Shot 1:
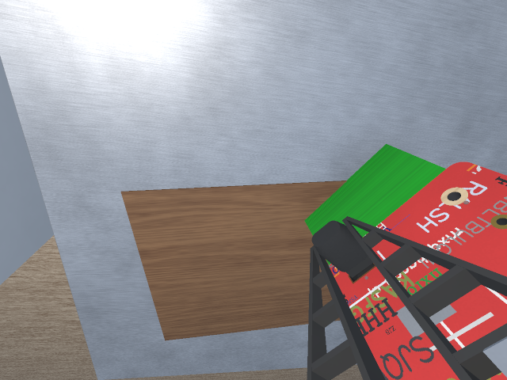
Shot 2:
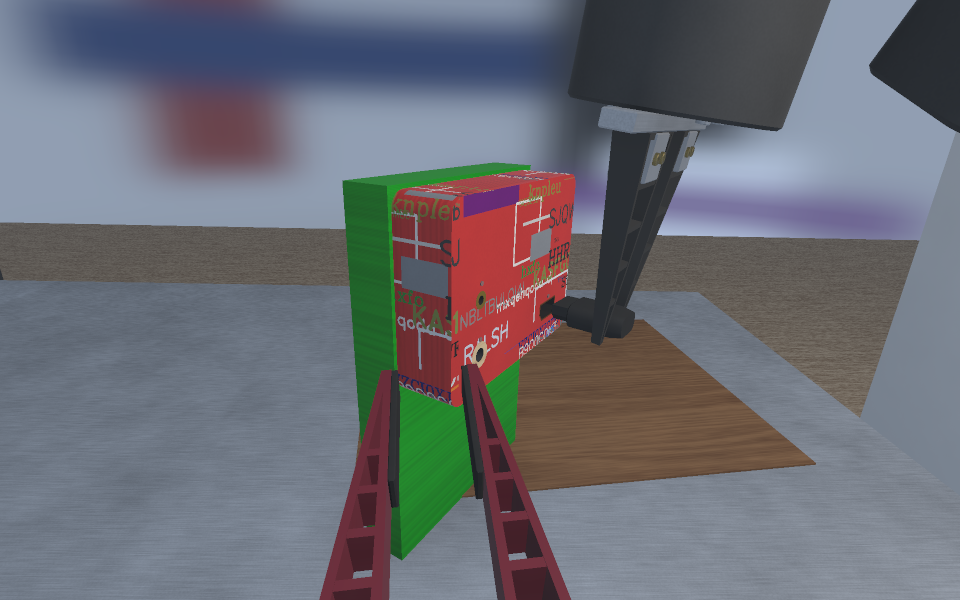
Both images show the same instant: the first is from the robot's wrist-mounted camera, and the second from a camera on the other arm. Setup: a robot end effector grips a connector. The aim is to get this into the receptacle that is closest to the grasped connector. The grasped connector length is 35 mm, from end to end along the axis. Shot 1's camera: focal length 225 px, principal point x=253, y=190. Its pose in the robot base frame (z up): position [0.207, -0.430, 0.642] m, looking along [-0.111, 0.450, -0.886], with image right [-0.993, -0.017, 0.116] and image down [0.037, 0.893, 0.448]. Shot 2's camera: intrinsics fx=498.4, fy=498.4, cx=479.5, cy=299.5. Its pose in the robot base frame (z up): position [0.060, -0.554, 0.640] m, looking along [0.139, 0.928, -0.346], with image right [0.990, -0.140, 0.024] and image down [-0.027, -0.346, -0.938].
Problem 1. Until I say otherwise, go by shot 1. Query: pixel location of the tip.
x=360, y=264

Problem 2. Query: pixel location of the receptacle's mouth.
x=360, y=269

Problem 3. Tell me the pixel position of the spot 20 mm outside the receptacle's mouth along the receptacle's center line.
x=340, y=254

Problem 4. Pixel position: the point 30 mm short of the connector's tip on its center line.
x=330, y=238

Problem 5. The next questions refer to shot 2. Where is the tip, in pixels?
x=559, y=307

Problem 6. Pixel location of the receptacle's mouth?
x=547, y=308

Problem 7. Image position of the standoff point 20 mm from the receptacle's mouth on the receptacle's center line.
x=584, y=317

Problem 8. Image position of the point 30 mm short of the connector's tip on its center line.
x=617, y=322

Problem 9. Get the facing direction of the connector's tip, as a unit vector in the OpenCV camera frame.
[-0.81, -0.22, 0.54]

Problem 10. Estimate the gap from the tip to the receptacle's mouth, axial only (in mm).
7.7 mm

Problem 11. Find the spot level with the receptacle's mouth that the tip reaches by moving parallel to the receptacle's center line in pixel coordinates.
x=544, y=303

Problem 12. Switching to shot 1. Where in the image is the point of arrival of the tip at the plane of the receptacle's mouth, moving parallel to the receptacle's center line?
x=367, y=270

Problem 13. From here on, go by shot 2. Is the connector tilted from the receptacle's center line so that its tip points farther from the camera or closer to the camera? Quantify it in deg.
Farther, 3°

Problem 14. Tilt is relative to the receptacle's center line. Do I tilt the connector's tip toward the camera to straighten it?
Yes.

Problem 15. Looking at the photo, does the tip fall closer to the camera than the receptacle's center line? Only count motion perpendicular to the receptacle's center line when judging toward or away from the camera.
Yes

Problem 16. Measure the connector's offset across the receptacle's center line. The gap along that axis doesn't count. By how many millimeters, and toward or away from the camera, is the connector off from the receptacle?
4.3 mm toward the camera.
